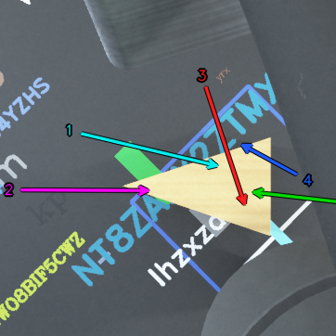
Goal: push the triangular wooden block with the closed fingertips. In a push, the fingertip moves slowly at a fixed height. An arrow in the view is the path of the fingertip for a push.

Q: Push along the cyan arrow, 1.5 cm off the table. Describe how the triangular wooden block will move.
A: It slides along with almost no turn.
